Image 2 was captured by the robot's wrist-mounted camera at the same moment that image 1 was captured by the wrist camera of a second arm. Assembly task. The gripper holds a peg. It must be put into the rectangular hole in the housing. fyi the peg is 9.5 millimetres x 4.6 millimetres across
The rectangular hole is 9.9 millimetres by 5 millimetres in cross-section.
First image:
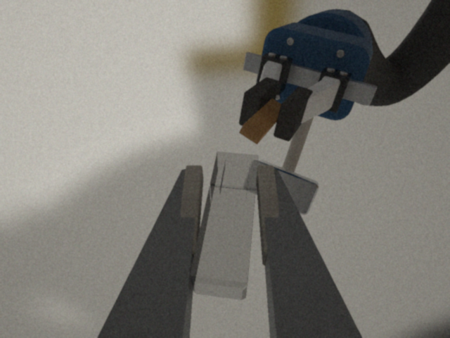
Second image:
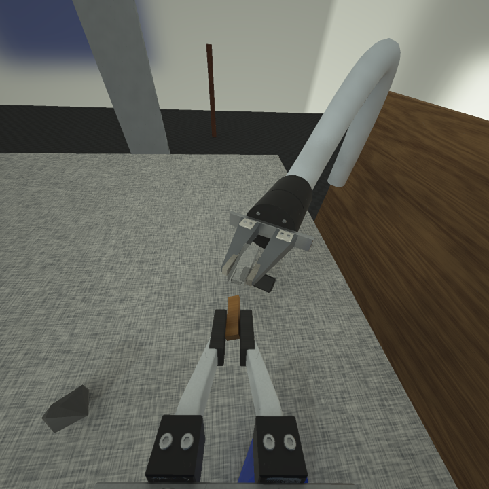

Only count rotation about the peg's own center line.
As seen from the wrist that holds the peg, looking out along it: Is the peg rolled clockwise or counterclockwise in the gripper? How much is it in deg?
counterclockwise, 16°
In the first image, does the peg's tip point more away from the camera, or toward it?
toward
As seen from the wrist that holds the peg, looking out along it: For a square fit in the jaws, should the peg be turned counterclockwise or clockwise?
clockwise
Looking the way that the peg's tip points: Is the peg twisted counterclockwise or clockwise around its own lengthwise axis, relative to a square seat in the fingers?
counterclockwise
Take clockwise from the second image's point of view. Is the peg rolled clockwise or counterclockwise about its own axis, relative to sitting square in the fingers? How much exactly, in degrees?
counterclockwise, 16°
